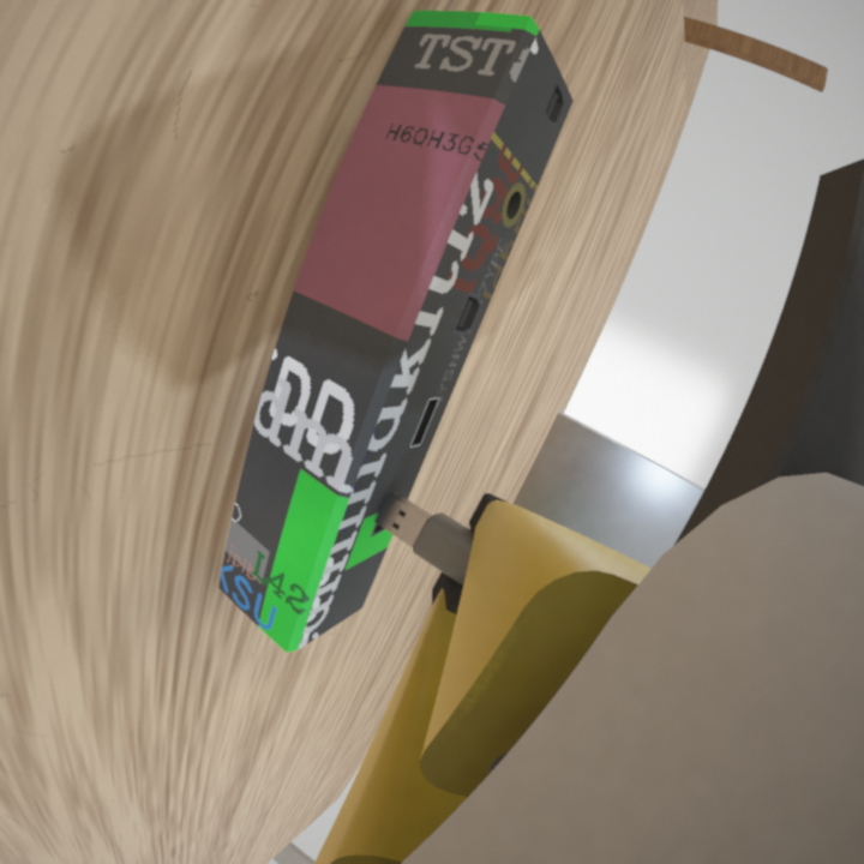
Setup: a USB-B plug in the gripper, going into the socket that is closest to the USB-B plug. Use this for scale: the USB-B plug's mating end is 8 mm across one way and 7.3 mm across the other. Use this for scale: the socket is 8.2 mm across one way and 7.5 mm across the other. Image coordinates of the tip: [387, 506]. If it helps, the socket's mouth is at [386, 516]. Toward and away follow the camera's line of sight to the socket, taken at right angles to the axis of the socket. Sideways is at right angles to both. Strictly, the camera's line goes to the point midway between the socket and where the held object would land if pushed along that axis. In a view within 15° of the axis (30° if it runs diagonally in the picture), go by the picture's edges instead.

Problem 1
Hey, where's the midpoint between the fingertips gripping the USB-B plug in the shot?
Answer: [472, 550]

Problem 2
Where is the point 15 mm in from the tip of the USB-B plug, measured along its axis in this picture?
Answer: [437, 538]

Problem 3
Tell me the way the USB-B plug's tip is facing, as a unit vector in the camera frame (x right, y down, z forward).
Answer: [-0.81, -0.46, 0.37]

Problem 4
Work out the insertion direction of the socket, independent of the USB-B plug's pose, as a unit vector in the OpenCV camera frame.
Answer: [-0.81, -0.46, 0.37]

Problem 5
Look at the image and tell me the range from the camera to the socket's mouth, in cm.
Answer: 12.5 cm

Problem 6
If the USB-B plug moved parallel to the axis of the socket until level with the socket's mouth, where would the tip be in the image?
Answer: [383, 503]

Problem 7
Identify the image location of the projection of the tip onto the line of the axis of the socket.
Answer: [390, 519]

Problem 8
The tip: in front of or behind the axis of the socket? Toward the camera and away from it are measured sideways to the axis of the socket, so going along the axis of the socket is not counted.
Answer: in front

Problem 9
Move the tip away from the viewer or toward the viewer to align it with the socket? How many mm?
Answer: away, 6.6 mm

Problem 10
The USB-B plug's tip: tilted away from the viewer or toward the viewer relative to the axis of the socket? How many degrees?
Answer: 0°

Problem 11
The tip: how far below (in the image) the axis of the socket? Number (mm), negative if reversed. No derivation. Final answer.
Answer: -2.5

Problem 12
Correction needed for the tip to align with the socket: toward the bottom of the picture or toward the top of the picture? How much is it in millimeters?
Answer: down, 2.5 mm

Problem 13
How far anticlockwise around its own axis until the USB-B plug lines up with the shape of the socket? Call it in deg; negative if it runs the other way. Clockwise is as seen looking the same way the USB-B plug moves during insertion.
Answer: +9

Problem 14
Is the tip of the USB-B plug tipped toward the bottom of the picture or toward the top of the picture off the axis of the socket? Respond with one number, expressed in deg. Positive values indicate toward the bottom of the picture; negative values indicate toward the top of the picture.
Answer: 0

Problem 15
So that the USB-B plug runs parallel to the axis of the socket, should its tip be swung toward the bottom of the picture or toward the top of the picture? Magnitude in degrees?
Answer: 0°
